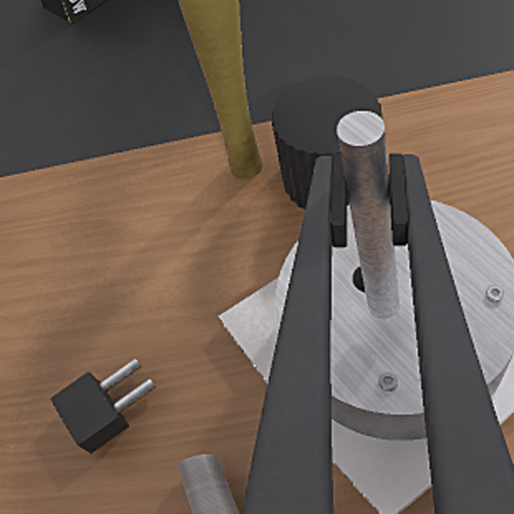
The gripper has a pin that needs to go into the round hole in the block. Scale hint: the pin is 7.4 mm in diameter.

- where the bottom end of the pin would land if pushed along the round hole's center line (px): (384, 317)
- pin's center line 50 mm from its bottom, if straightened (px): (382, 169)
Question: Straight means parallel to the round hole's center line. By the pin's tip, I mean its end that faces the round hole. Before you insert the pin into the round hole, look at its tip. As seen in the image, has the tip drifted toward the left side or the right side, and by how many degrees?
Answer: The right side, 3 degrees
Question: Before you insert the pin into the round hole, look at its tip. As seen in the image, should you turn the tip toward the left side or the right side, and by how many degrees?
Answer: The left side, 3 degrees
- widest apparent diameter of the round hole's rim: 34 px
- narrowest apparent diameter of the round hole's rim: 29 px
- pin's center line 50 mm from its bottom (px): (366, 171)
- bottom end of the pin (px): (384, 304)
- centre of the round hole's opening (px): (369, 278)
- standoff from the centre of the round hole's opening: 7.1 mm
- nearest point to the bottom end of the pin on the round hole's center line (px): (368, 264)
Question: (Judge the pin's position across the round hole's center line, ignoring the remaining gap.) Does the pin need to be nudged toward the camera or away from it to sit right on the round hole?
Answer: Away from it
